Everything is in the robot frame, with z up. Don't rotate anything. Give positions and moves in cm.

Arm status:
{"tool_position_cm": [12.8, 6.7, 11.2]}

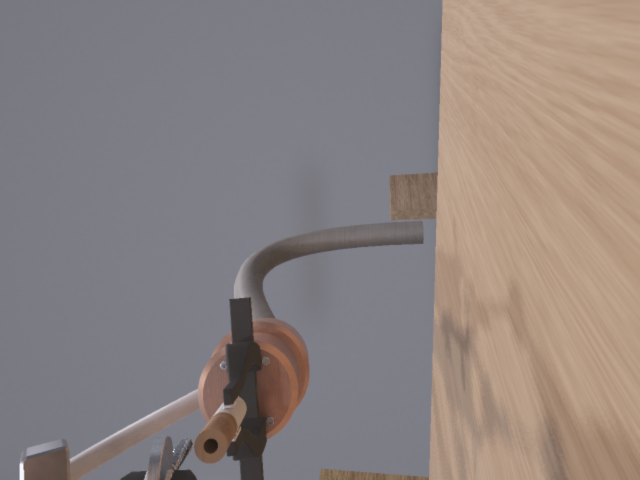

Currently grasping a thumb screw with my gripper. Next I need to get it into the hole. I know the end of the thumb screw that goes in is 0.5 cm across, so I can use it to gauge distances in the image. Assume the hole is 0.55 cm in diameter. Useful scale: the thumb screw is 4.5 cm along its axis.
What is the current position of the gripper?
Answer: [12.8, 6.7, 11.2]
